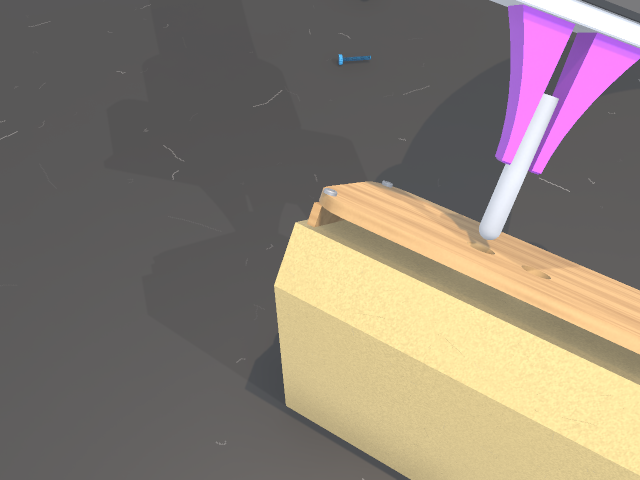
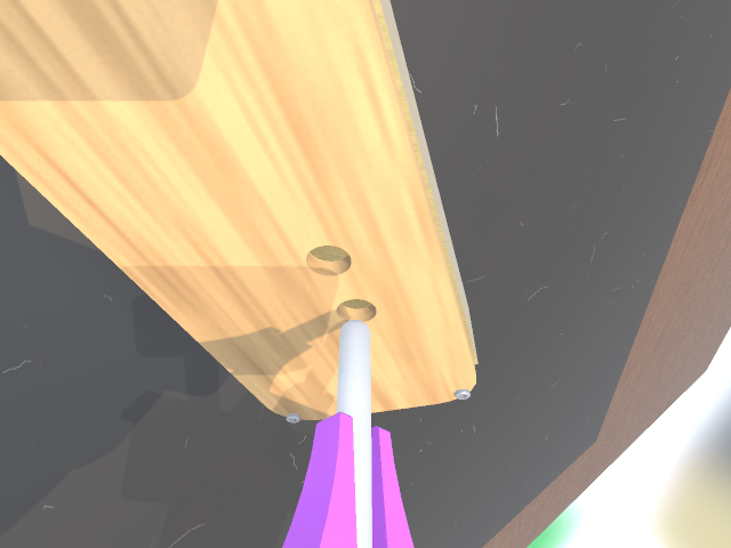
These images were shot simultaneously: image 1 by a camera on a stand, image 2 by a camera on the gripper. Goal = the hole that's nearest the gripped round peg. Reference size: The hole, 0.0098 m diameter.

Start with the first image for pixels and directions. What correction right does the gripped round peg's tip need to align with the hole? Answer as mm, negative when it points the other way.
-0.3
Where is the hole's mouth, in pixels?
[480, 248]
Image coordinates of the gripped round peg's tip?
[485, 238]
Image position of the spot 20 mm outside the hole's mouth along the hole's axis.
[504, 192]
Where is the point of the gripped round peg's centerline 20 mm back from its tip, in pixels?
[510, 182]
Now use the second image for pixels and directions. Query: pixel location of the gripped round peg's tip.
[355, 322]
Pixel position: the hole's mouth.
[356, 311]
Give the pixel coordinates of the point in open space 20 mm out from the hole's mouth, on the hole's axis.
[355, 386]
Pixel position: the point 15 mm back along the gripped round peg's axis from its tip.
[354, 379]
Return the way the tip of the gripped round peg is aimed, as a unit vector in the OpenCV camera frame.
[0.00, -0.76, 0.65]
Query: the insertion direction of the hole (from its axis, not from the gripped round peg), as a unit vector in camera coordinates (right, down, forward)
[0.00, -0.76, 0.65]
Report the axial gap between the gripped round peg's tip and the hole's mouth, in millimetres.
3.4
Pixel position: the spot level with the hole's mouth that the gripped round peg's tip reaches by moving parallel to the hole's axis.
[355, 310]
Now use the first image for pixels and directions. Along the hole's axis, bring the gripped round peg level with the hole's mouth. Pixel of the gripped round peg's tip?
[481, 248]
